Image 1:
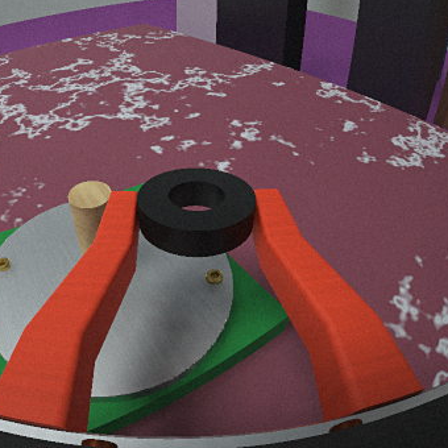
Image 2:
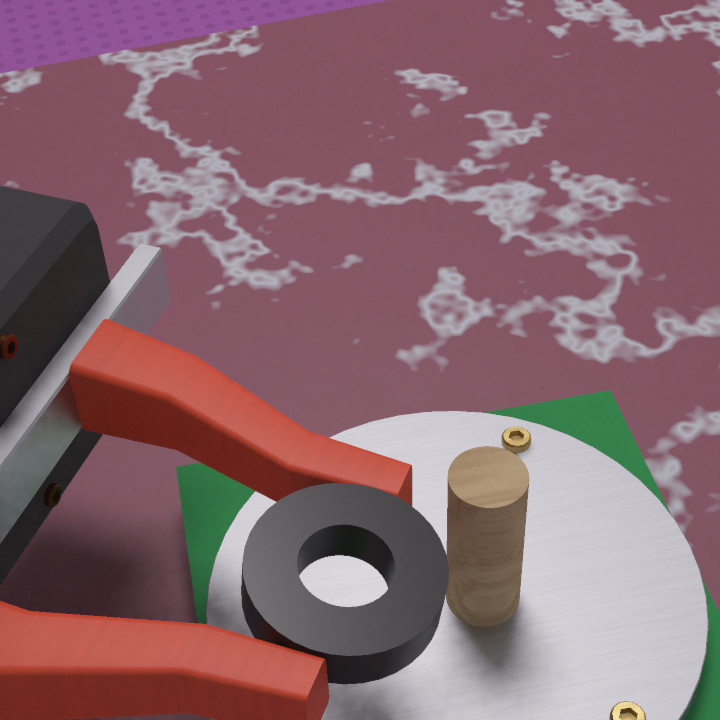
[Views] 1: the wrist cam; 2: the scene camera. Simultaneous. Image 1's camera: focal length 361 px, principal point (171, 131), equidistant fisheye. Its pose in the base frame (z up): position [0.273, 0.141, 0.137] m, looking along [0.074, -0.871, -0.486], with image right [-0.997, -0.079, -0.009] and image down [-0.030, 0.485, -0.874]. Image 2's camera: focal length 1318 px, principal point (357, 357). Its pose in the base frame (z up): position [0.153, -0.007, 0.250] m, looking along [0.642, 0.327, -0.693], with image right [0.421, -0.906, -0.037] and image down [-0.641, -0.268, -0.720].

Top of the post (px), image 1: (89, 194)
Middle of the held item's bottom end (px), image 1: (196, 220)
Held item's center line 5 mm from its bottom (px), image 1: (196, 207)
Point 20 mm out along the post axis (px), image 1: (81, 145)
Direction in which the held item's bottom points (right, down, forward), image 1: [0.01, 0.93, 0.37]
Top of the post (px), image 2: (488, 476)
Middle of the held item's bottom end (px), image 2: (341, 595)
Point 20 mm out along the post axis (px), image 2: (491, 403)
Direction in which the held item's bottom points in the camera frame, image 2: [-0.09, 0.69, 0.72]
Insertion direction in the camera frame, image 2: [0.04, 0.72, 0.69]
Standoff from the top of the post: 2.4 mm
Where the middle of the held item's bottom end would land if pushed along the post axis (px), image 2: (342, 603)
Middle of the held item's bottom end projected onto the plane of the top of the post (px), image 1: (195, 226)
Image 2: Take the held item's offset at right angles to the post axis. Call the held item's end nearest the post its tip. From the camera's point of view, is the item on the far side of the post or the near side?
The near side
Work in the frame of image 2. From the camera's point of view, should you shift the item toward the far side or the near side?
The far side
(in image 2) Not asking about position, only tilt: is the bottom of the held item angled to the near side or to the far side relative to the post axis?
Far side
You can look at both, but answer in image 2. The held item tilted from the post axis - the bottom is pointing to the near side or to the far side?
Far side
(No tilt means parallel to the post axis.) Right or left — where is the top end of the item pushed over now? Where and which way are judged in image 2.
It is pushed over to the right.
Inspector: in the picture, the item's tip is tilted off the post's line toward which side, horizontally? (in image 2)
Left
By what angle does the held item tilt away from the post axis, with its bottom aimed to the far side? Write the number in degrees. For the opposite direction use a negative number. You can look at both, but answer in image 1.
-8
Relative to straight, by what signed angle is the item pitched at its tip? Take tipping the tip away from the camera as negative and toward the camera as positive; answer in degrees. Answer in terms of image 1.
+8°
